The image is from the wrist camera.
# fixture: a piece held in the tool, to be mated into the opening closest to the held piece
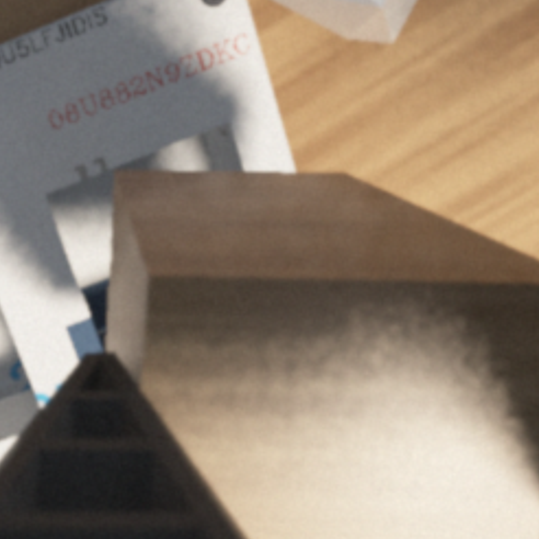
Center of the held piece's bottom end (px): (218, 281)
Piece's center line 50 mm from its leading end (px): (273, 369)
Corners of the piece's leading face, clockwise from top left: (114, 169), (344, 172), (317, 387), (104, 380)
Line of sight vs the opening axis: 14.7 degrees
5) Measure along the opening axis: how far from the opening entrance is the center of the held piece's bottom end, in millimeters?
Unclear when looking along the axis: about 19 to 40 mm. A look from the side would settle it.
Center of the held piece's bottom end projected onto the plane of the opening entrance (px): (185, 253)
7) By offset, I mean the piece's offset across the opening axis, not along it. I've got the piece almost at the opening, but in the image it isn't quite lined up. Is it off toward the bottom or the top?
bottom
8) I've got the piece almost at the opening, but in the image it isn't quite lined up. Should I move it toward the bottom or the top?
top
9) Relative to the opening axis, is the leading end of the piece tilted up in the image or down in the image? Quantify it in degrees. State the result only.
Up, 1.7 degrees
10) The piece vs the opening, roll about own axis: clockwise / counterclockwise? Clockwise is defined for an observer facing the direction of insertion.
Clockwise
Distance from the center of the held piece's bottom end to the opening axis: 4.2 mm
